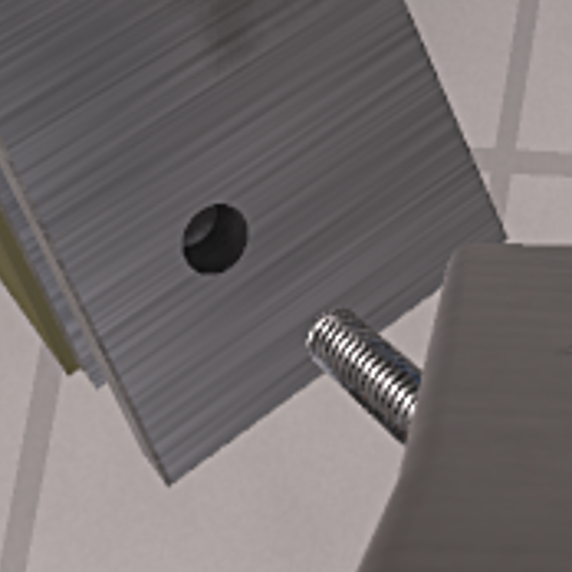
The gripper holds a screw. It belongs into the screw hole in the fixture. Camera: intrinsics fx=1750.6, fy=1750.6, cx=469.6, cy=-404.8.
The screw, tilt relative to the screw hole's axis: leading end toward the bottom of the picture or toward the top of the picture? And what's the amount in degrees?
0°
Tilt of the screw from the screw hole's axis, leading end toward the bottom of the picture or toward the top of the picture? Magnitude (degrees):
0°
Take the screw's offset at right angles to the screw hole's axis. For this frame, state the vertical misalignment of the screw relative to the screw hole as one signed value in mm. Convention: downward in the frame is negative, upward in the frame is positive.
+0.6 mm
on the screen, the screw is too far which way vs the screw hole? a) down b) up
b
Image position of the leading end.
(332, 335)
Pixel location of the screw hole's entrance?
(215, 239)
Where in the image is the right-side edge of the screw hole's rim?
(248, 233)
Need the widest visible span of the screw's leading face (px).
61 px
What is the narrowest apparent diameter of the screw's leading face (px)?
49 px
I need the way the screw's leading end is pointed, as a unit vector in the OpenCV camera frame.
[-0.48, 0.01, 0.88]
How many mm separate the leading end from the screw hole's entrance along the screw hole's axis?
22.5 mm
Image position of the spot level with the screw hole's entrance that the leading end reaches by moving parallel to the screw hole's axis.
(216, 230)
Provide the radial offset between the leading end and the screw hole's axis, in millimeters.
0.6 mm
